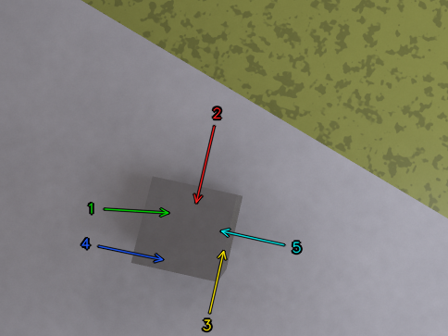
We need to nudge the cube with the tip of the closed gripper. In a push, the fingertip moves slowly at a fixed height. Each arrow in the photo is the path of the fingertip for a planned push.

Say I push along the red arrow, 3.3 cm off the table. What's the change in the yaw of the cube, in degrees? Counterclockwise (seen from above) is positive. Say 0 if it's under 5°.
0
